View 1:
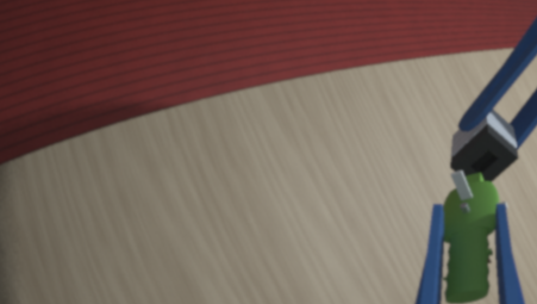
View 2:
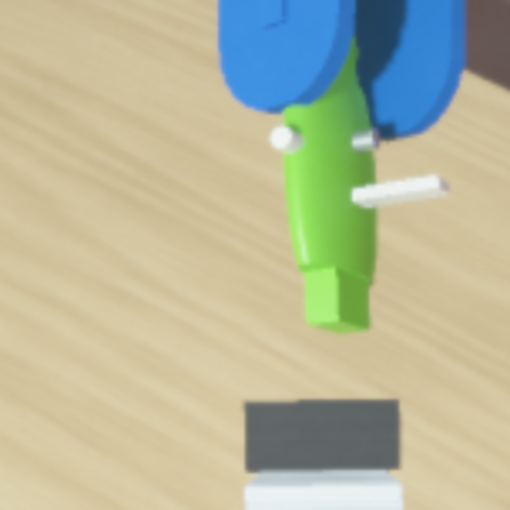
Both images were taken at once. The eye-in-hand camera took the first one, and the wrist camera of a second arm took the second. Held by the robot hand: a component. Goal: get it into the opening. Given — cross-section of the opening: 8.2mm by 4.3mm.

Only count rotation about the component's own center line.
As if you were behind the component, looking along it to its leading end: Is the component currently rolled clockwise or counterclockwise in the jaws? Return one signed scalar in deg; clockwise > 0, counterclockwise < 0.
-18
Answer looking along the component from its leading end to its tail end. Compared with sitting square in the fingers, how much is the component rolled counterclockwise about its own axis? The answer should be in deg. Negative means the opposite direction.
-18
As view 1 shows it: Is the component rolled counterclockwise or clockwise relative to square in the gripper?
counterclockwise
